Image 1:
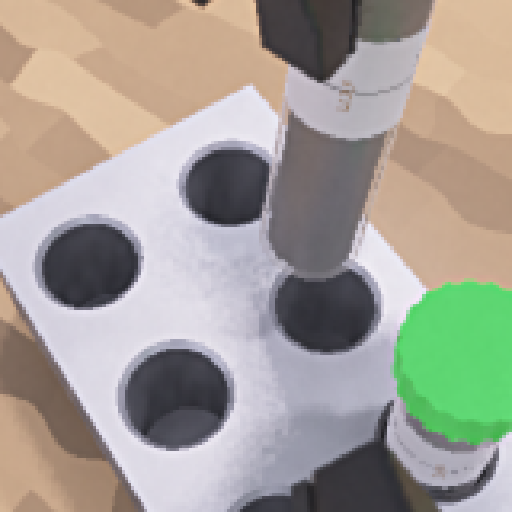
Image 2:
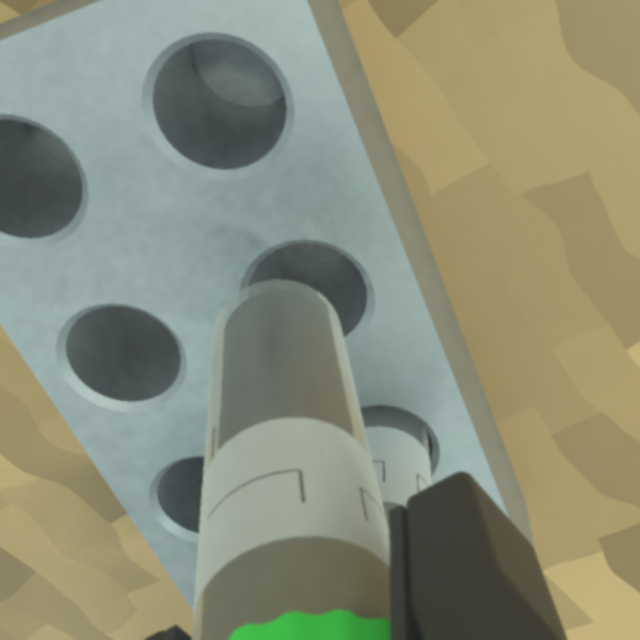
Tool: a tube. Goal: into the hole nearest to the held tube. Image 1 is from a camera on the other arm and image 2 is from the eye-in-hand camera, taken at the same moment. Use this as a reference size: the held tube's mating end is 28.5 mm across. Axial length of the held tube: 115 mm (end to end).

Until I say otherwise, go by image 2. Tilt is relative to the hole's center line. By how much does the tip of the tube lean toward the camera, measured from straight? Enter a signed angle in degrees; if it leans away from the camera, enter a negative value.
-7°
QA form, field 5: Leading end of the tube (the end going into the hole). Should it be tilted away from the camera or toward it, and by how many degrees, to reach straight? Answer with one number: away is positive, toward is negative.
-7°
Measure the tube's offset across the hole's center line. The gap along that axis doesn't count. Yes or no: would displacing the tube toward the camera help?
No
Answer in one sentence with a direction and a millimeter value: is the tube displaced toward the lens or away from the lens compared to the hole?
It is displaced 6 mm toward the lens.
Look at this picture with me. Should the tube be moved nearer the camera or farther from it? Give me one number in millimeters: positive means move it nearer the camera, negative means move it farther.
-6 mm
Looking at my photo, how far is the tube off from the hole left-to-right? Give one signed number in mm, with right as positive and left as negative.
-5 mm
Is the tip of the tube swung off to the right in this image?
No.
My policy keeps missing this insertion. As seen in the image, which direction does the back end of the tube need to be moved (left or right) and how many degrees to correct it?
Left, 7 degrees
